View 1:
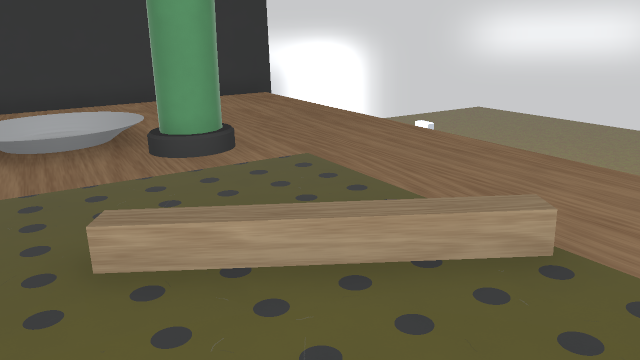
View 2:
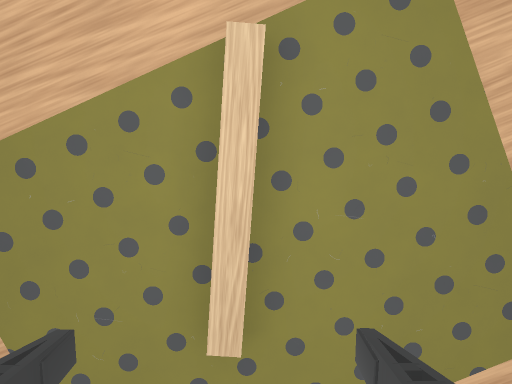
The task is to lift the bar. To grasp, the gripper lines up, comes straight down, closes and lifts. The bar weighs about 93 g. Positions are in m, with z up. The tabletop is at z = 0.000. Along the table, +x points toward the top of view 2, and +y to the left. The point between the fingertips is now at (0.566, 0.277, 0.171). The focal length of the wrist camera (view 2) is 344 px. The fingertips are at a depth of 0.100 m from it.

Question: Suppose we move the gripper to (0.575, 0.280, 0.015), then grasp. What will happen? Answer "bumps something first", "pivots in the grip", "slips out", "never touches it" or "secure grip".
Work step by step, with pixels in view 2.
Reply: Open fingertips: (178, 212) and (288, 213)
Their height above the table: 0.015 m
Way in: clear.
The fingers overlap it by 0.010 m from their tips.
Width at the pads: 0.025 m
Once gripped, the pads press on it head-on.
Weight: about 93 g
Center of mass: (235, 197), 0.011 m horizontally from the middle of where it's gripped
The pads can hold that.
Answer: secure grip
